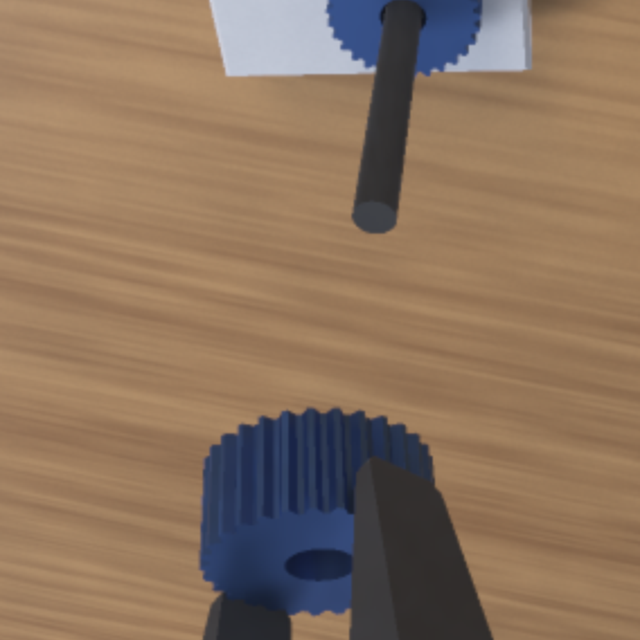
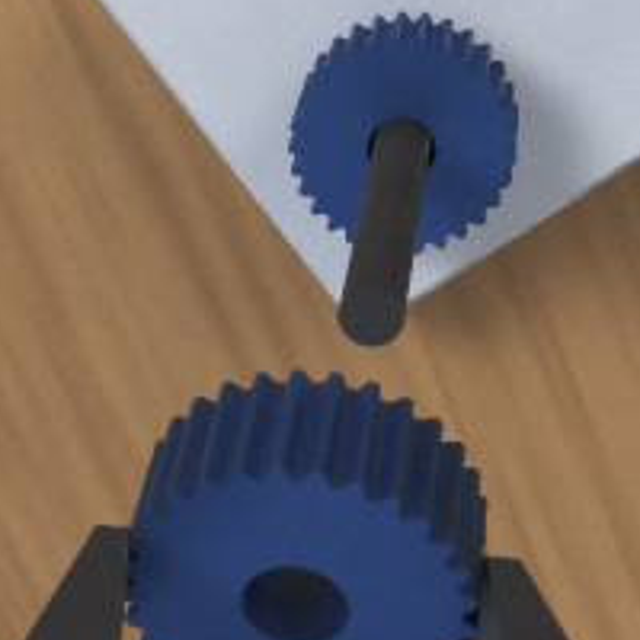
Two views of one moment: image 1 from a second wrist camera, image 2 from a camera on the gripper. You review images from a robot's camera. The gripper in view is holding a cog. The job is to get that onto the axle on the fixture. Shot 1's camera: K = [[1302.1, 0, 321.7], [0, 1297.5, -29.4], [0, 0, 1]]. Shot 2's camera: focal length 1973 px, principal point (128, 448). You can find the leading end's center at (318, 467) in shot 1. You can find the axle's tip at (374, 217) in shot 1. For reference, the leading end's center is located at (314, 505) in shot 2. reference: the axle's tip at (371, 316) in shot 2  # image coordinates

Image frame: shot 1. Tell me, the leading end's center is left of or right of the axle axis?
Left

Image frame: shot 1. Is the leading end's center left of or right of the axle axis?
Left

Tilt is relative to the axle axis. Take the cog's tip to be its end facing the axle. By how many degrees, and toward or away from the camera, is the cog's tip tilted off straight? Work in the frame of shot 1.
6.3 degrees, toward the camera.

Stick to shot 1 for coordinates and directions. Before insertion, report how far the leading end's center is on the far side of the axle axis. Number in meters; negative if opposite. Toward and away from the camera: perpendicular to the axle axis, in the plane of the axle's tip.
0.0005
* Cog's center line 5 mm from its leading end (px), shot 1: (319, 516)
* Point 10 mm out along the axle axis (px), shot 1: (365, 280)
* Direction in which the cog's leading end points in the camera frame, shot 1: [-0.03, -0.66, 0.75]
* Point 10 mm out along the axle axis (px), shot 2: (361, 369)
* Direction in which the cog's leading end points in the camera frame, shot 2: [0.20, -0.63, 0.75]
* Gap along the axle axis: 0.0347 m
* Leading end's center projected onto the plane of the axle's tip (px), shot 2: (356, 297)
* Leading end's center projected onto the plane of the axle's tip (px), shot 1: (357, 218)

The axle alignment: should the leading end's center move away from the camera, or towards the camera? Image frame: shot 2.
Away

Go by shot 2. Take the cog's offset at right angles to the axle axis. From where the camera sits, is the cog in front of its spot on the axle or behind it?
in front
